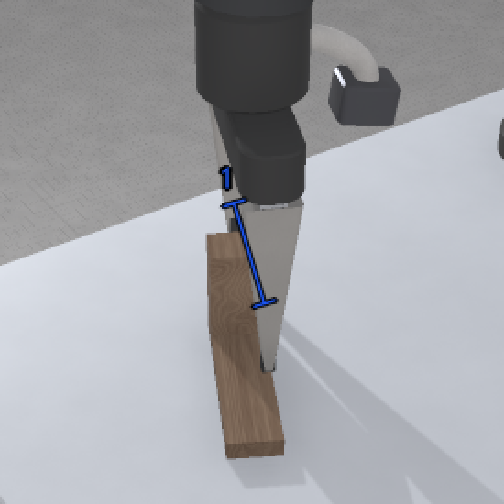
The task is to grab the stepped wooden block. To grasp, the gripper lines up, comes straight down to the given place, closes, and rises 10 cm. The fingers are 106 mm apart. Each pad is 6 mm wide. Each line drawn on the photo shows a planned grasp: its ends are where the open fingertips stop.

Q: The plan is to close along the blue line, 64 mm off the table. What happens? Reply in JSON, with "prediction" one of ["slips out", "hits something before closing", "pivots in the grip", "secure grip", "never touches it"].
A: {"prediction": "secure grip"}
